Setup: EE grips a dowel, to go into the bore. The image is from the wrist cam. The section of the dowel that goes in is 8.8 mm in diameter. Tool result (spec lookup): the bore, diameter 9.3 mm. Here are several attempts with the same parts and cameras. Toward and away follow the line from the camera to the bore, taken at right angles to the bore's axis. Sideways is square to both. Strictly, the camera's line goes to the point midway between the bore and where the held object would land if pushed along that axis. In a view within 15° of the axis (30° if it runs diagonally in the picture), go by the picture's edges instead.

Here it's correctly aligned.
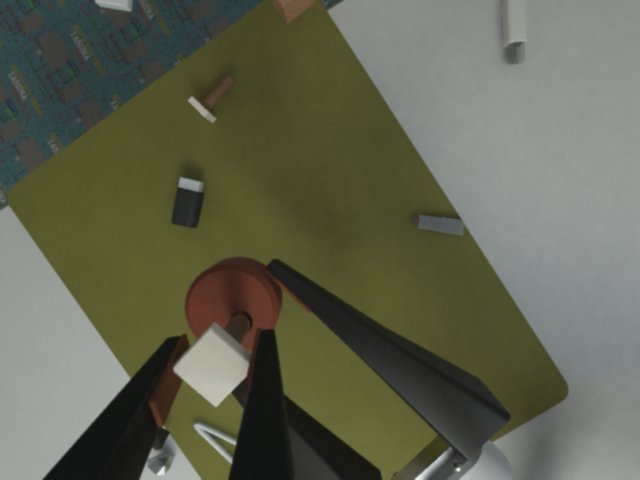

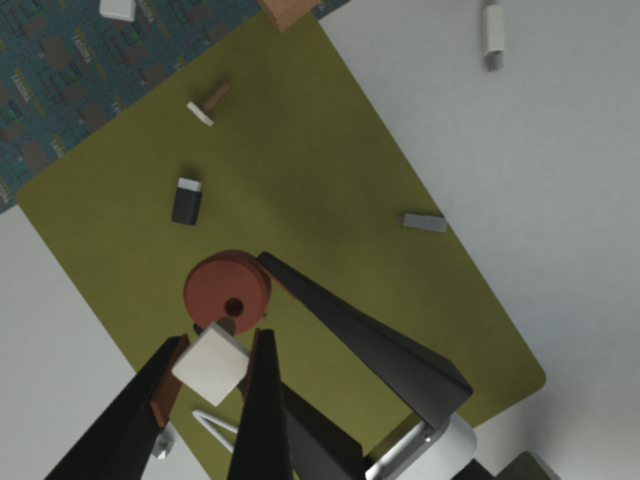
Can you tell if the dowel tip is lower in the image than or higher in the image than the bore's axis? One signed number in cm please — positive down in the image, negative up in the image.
0.14
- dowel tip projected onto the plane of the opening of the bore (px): x=237, y=309
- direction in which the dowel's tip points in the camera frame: [-0.17, -0.10, 0.98]

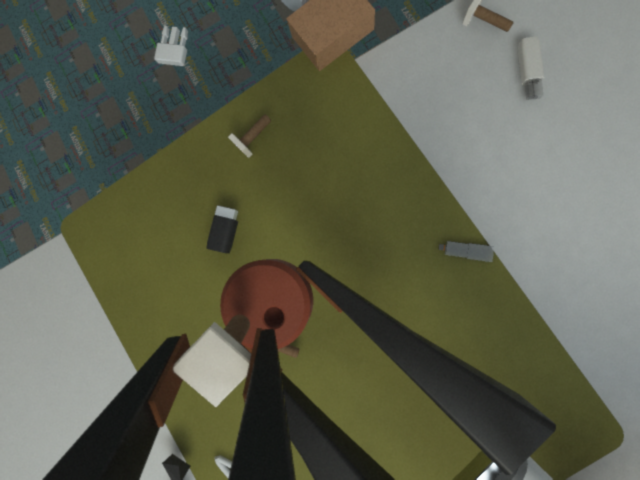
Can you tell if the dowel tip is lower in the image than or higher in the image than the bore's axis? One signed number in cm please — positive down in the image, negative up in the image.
0.16
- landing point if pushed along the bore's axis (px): x=244, y=320
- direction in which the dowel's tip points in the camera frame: [-0.01, -0.13, 0.99]

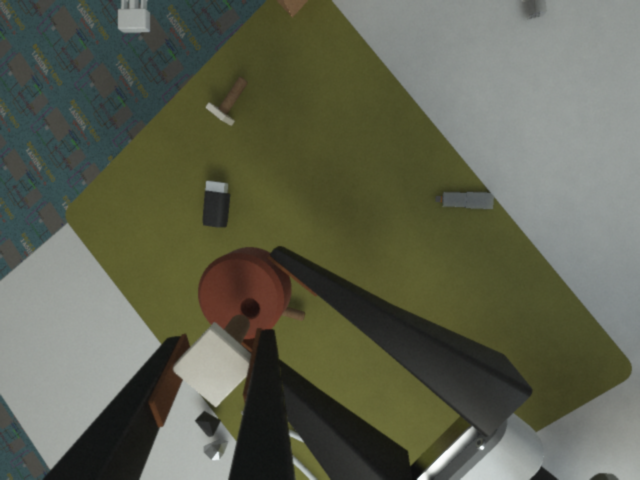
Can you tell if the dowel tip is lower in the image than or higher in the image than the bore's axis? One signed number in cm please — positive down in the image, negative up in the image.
0.35
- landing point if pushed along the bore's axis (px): x=247, y=315
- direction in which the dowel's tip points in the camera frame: [-0.01, -0.13, 0.99]

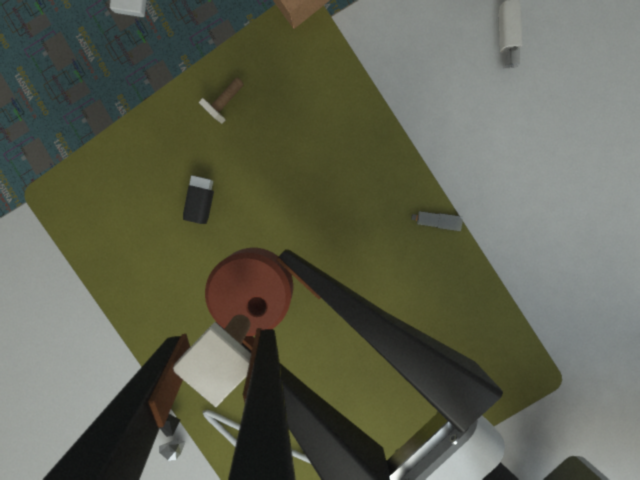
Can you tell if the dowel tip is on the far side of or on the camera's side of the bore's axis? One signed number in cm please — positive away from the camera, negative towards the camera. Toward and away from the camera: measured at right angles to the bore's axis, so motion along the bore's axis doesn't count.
0.39
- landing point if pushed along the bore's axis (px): x=248, y=310
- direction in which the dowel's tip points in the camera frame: [-0.01, -0.13, 0.99]

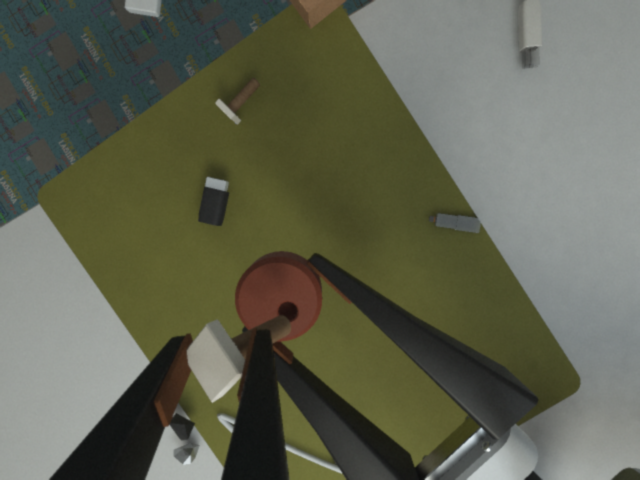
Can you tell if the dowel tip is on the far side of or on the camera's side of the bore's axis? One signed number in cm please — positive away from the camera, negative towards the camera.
0.00
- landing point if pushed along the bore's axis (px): x=287, y=311
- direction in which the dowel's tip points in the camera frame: [0.52, -0.13, 0.84]

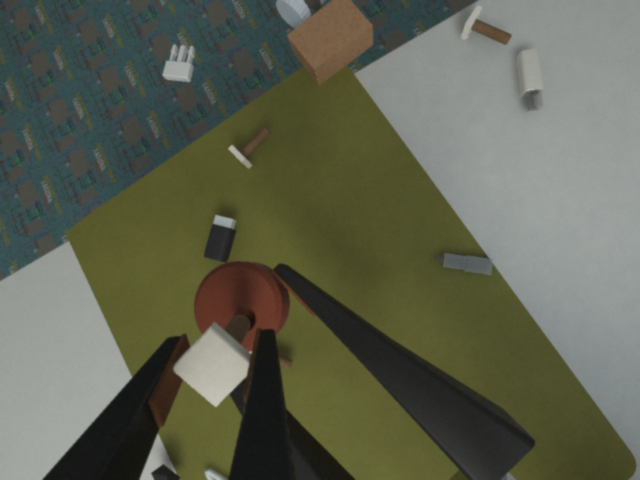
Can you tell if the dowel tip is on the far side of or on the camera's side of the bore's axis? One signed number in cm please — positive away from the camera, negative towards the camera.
0.11
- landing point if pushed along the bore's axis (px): x=243, y=322
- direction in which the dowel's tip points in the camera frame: [-0.01, -0.13, 0.99]

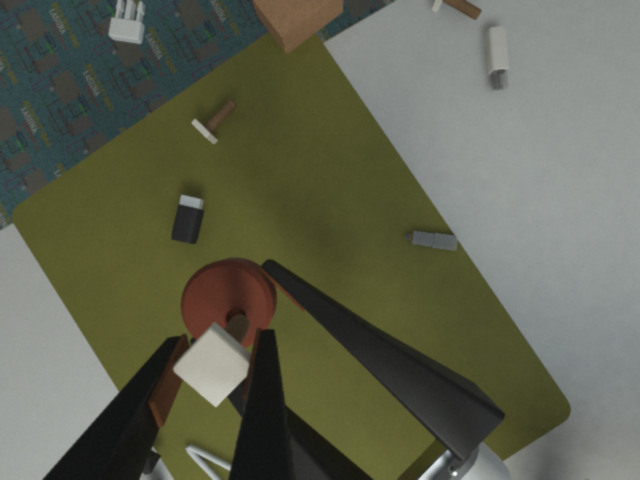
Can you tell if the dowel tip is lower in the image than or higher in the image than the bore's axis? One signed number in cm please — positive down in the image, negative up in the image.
0.11
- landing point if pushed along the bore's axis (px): x=242, y=320
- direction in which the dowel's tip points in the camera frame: [-0.01, -0.13, 0.99]
